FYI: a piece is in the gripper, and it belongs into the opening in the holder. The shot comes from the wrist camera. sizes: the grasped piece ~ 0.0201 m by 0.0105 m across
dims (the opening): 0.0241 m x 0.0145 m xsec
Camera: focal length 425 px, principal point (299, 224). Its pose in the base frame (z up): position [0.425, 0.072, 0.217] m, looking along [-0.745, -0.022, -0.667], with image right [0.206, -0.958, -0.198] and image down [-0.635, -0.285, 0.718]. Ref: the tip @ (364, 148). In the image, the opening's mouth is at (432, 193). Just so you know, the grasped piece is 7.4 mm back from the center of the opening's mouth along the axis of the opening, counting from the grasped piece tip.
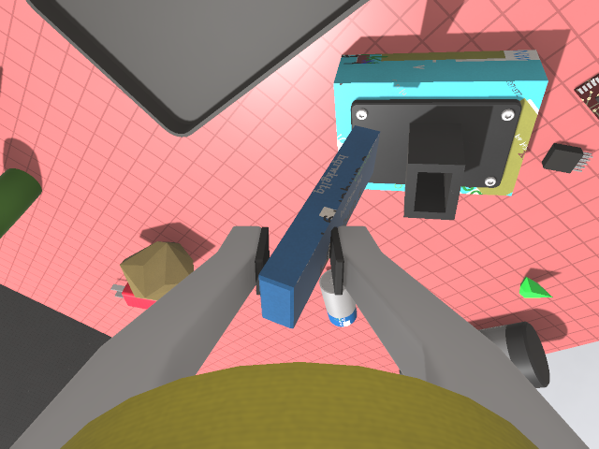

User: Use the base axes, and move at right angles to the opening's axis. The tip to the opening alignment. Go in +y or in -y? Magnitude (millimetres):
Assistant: -y, 37 mm

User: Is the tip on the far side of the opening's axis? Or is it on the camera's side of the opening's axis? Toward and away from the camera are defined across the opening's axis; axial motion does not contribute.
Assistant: Camera's side

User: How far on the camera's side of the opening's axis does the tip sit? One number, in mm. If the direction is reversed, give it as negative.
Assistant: 29

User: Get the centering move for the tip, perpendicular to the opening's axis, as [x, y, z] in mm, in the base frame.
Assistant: [-18.1, -37.5, 0.0]

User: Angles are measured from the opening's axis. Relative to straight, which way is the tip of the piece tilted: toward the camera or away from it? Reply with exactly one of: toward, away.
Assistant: away

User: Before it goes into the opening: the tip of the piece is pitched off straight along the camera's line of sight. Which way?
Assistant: Away from the lens

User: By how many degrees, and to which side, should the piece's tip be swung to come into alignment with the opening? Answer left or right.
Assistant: 12 degrees, left

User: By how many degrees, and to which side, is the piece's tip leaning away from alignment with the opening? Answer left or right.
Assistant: 12 degrees, right

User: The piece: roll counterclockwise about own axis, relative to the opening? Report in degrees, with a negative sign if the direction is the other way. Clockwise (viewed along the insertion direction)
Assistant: -7

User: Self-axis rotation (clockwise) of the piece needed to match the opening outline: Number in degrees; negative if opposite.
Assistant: -7

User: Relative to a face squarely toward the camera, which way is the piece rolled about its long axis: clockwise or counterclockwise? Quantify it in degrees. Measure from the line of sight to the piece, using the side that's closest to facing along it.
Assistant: Counterclockwise, 18 degrees

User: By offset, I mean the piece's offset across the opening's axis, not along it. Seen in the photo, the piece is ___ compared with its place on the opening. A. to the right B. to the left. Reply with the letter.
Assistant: B

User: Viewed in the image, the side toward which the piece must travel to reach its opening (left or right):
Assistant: Right

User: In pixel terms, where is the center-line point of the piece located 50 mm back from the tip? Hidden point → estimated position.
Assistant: (320, 227)

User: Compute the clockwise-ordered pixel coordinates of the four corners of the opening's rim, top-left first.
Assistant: (417, 172), (452, 173), (445, 213), (413, 211)

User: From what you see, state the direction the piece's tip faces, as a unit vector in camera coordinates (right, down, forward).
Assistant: [0.40, -0.64, 0.65]

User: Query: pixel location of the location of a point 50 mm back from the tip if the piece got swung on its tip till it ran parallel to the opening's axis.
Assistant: (350, 238)

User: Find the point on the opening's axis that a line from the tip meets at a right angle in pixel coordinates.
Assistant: (432, 204)

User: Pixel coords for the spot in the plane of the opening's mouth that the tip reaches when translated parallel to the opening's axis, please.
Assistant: (366, 138)

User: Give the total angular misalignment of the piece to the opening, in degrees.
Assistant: 12 degrees
